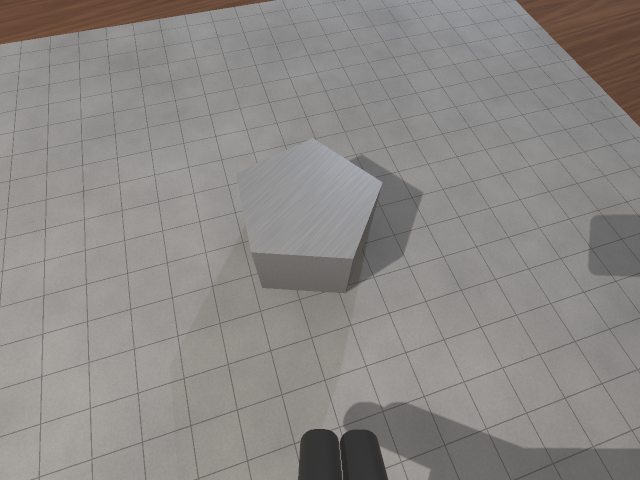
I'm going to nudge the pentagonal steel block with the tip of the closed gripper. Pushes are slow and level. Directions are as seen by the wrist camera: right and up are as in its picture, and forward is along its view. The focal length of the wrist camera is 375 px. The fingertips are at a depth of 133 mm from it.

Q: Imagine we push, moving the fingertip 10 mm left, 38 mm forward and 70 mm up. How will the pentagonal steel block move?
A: It slides along with almost no turn.

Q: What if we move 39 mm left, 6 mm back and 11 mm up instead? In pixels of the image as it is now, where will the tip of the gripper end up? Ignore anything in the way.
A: [224, 418]
